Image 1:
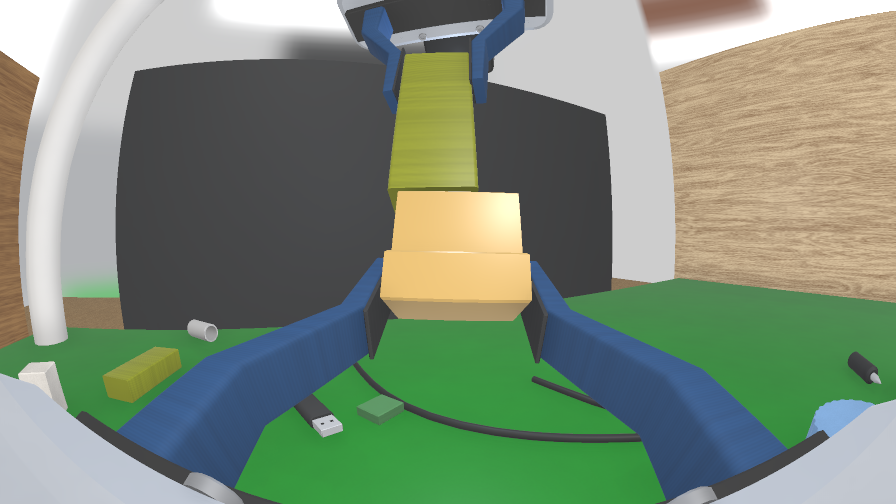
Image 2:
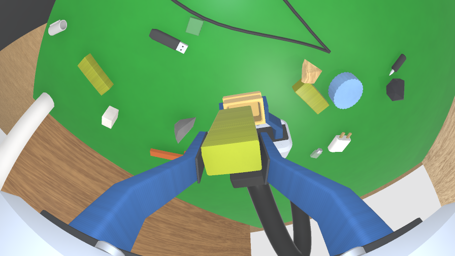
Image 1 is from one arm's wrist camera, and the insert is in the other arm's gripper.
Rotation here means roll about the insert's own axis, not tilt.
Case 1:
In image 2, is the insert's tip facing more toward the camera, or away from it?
Away
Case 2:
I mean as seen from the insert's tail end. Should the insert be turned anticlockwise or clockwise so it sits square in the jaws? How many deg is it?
10° clockwise
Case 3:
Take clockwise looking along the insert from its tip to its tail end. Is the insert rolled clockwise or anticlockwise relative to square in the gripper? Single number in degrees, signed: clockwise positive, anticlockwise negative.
+10
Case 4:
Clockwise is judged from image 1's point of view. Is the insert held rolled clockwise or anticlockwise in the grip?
Clockwise
